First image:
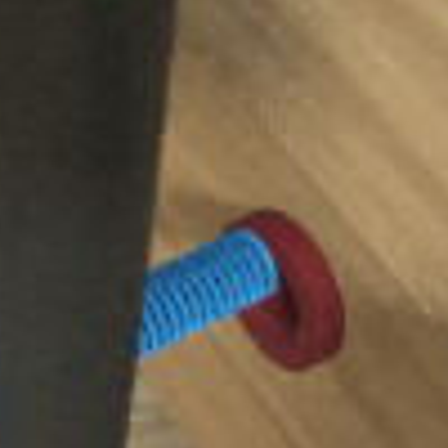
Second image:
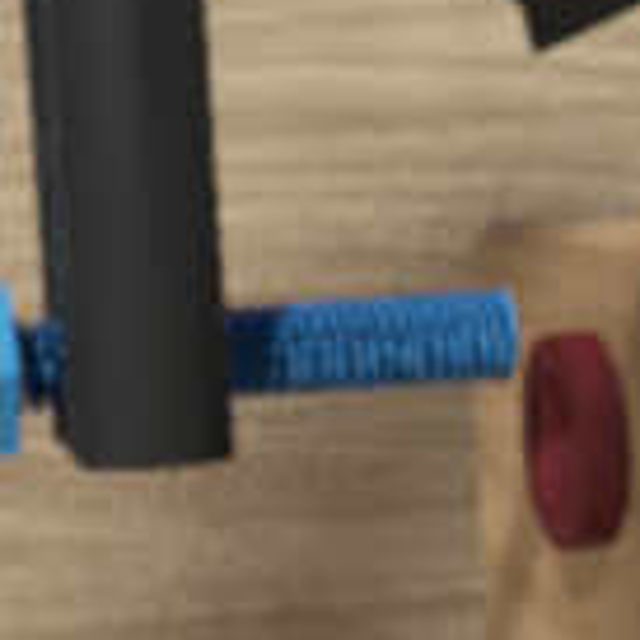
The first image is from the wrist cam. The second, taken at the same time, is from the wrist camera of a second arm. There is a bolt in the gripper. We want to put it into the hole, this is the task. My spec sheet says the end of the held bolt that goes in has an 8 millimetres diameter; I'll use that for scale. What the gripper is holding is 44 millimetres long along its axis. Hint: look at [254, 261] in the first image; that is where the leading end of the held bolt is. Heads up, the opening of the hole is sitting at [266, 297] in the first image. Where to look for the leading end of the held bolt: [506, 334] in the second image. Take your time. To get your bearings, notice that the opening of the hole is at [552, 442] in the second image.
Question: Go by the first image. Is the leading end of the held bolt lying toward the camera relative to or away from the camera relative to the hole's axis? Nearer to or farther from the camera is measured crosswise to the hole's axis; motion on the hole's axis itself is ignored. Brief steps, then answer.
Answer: The first image: tip at [254, 261], hole at [266, 297]
The second image: tip at [506, 334], hole at [552, 442]
Let g be the gap along the axis, d the offset away from the first image's camera, and s the offset downward in the first image
s ≈ -4.0 mm
In the first image it looks -0.6 mm out along the axis: 0.89 g + 0.45 d + 0.01 s = -0.6
In the second image it looks -9.2 mm across the axis (down is positive): 0.83 d + 0.56 s = -9.2
Solving: g = 3.6 mm, d = -8.4 mm
=> Toward

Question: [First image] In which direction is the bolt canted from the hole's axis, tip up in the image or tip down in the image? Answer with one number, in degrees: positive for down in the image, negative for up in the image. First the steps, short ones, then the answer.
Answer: Tip at [254, 261]
10 mm back along its center line: [174, 300]
If it were straight, that would be at [174, 300]
The difference has a component of 0.0 px down in the image
At about 10.01 px/mm, that's 0.0 / 10.01 = 0.0 mm
Its back end leans asin(0.0 / 10) = 0° that way
=> 0
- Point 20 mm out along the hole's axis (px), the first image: [114, 373]
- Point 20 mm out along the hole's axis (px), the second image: [314, 463]
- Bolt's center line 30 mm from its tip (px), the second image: [131, 360]
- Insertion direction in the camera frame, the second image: [0.91, -0.07, 0.40]
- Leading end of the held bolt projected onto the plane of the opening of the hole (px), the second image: [547, 332]
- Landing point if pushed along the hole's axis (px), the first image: [282, 248]

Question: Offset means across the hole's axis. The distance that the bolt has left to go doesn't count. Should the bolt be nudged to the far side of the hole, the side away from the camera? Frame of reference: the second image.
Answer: Yes
